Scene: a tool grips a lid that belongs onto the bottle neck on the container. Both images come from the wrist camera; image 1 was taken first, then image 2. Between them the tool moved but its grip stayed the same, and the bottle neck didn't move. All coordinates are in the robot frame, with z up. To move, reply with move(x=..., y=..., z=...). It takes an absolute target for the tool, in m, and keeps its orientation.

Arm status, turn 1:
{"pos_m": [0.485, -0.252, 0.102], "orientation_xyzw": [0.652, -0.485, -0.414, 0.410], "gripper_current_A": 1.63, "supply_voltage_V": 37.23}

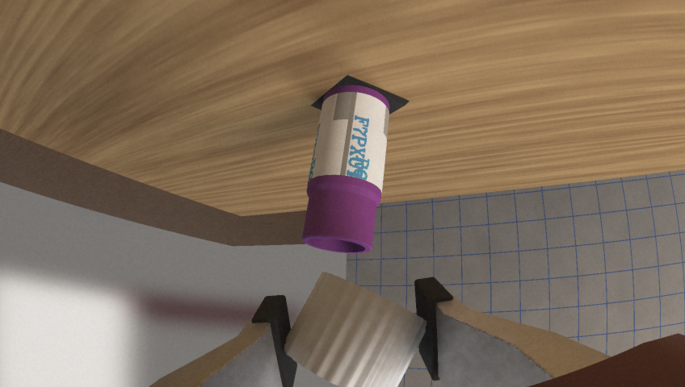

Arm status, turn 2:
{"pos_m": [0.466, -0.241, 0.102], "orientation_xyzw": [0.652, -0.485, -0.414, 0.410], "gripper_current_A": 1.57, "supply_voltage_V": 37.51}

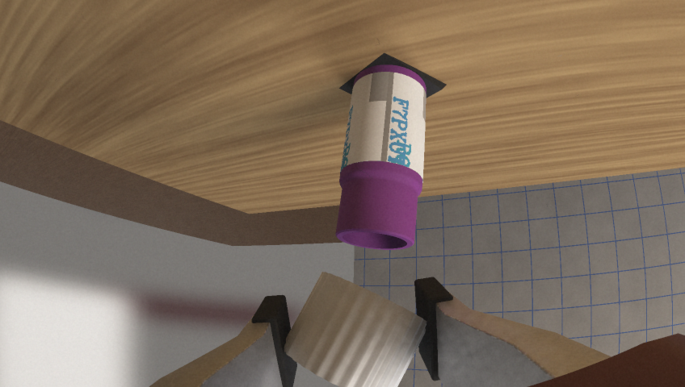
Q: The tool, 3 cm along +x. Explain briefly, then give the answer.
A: Now at [0.466, -0.241, 0.102]
Move by [0.030, 0.000, 0.000]
x: 0.466 + 0.030 = 0.496
y: -0.241 + 0.000 = -0.241
z: 0.102 + 0.000 = 0.102
So: move(x=0.496, y=-0.241, z=0.102)
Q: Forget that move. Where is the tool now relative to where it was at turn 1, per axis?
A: [-0.019, 0.011, 0.000]
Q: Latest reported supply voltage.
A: 37.51 V
